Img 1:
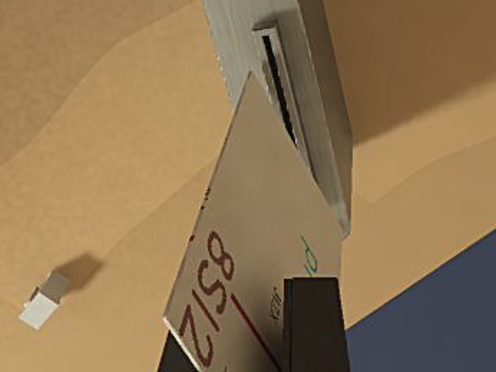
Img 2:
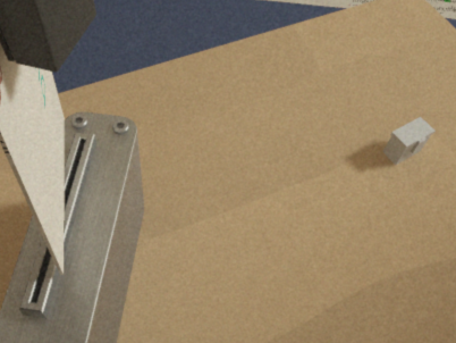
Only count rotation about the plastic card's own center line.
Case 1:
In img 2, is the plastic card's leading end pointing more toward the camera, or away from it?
Away
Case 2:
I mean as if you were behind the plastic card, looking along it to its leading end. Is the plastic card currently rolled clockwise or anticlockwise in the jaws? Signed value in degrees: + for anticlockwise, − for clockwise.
27
